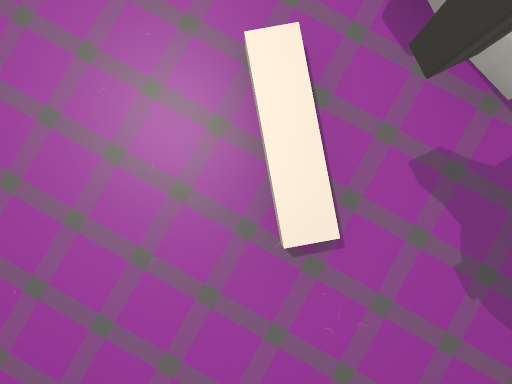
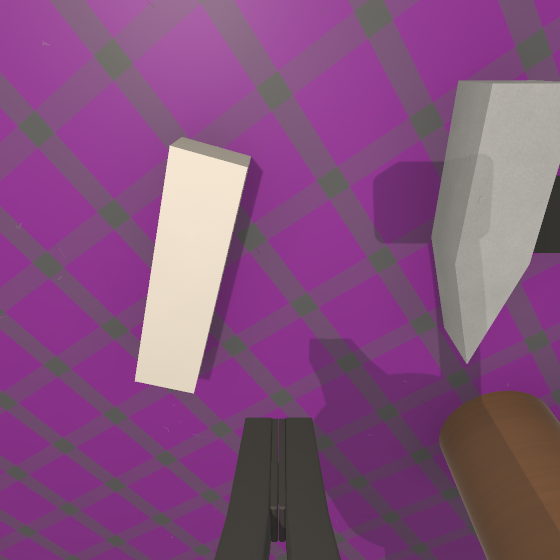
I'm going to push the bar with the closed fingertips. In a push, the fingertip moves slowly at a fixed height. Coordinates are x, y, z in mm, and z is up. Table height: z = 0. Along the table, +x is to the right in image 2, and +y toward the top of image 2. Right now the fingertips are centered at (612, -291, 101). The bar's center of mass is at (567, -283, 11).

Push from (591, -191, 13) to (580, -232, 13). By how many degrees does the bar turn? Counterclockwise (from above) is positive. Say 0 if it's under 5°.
0
